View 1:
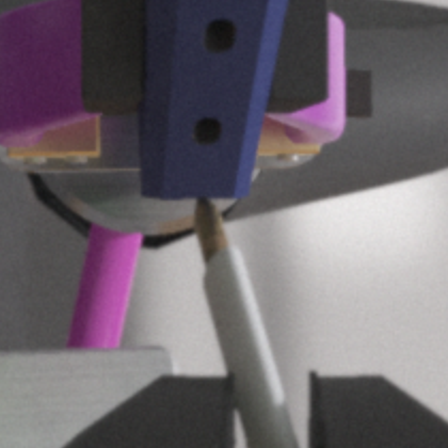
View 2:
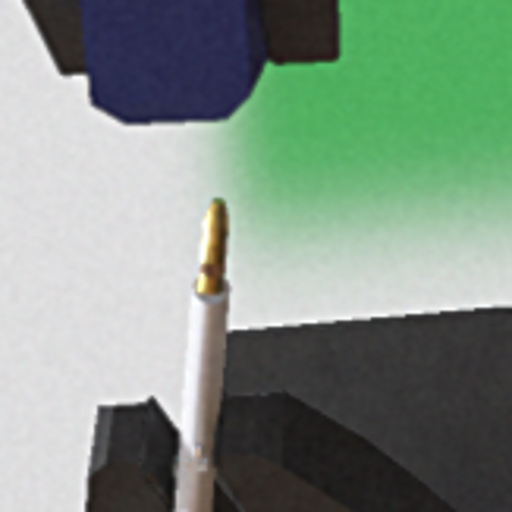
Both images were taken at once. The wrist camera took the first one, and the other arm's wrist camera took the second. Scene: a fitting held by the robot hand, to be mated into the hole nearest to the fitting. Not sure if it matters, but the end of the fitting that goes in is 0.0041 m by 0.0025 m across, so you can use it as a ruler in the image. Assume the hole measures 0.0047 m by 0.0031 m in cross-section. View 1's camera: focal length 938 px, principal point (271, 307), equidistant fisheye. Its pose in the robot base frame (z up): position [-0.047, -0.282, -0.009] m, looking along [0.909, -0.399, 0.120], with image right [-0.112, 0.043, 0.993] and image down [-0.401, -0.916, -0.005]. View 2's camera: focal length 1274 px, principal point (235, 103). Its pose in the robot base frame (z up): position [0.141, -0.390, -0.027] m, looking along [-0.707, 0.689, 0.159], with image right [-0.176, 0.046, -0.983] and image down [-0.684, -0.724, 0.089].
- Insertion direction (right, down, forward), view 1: [-0.11, -0.86, 0.50]
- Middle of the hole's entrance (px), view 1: (207, 131)
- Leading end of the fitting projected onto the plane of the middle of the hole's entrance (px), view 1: (194, 126)
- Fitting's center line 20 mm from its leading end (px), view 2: (203, 391)
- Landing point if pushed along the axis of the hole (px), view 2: (210, 94)
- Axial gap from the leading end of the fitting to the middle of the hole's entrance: 10.6 mm
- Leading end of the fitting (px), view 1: (201, 201)

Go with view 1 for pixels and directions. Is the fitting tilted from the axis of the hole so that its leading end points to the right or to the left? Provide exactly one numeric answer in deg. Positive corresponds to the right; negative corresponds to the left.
-9

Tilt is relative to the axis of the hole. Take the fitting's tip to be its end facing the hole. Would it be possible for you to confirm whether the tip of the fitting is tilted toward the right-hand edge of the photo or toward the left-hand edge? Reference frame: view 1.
It is tilted toward the left-hand edge.

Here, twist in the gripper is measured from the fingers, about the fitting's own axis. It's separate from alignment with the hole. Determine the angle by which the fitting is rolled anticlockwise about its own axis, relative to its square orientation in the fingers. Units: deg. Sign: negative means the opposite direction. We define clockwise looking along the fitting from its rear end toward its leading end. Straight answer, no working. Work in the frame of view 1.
-12
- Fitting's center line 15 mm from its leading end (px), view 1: (236, 324)
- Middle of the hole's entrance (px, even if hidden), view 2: (194, 96)

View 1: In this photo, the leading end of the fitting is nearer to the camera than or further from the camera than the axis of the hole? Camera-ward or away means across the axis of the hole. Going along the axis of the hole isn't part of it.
Nearer
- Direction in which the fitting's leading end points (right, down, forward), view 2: [0.08, -0.98, -0.21]
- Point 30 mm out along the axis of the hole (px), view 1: (231, 371)

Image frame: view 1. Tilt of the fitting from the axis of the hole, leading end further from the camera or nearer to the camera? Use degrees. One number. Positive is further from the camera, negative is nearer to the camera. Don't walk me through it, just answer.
-1
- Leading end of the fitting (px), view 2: (218, 200)
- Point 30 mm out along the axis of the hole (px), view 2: (216, 391)

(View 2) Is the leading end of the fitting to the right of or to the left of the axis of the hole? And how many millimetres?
1.6 mm right
